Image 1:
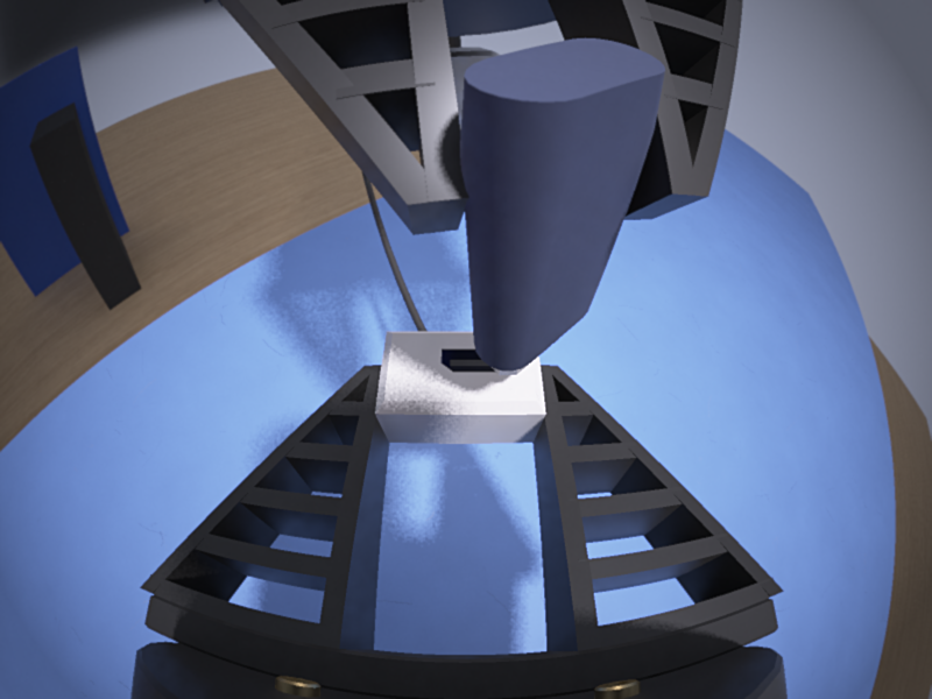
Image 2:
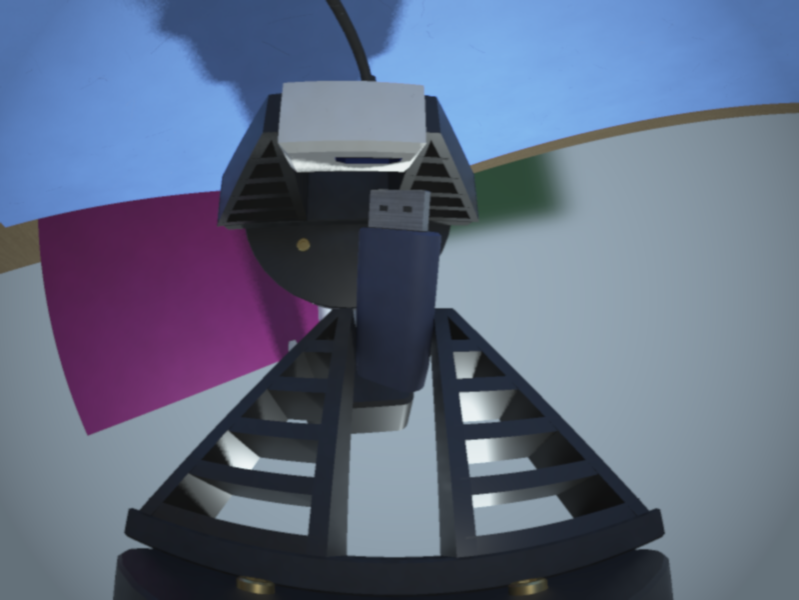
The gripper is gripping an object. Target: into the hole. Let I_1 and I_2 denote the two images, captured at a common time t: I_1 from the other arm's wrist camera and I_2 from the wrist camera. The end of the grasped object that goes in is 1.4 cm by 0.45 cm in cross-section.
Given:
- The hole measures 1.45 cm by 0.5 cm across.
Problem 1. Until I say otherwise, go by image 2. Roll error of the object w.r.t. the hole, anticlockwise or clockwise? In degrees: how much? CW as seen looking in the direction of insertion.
Anticlockwise, 39°

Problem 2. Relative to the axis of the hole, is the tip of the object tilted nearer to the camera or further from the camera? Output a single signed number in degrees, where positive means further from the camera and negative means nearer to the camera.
-8

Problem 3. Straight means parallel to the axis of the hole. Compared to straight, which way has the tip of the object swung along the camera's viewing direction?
Toward the camera

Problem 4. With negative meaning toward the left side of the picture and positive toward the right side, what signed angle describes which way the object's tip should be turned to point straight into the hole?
-4°

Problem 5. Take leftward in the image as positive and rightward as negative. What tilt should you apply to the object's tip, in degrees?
4°

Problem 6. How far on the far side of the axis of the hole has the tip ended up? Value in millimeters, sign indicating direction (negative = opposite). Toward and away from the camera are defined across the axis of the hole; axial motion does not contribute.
3

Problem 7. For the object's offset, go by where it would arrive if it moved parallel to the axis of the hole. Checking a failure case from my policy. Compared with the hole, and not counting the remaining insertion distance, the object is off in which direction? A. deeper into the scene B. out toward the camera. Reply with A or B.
A
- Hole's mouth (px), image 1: x=480, y=360
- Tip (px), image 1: x=528, y=348
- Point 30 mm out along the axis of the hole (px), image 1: x=488, y=225
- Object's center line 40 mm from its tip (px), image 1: x=568, y=130
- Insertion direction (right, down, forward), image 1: [0.00, 0.57, 0.82]
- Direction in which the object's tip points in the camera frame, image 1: [0.05, 0.45, 0.89]
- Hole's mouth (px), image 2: x=368, y=160
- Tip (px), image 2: x=401, y=190
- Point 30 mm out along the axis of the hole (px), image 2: x=369, y=295
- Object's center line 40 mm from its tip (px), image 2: x=391, y=355
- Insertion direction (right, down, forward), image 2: [-0.01, -0.99, -0.12]
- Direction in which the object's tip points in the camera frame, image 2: [0.06, -0.97, -0.24]
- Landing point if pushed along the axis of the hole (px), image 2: x=401, y=163
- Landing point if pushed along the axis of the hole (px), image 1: x=523, y=368

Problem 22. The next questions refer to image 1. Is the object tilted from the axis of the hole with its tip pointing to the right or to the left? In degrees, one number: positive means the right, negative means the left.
1
